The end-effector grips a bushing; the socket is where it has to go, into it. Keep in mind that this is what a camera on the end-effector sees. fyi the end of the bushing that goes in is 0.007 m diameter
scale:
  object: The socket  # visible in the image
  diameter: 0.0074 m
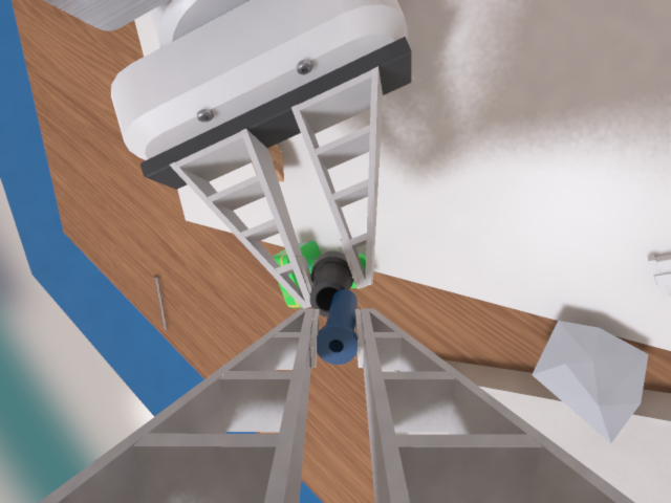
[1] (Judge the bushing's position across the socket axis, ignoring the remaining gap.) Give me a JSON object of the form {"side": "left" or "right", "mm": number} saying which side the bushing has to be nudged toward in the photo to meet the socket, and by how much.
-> {"side": "left", "mm": 4.4}

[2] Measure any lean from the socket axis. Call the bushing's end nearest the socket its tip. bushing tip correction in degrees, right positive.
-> -4

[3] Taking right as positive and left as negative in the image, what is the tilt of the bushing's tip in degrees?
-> 4°

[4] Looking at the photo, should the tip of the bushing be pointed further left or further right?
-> It should be pointed further left.
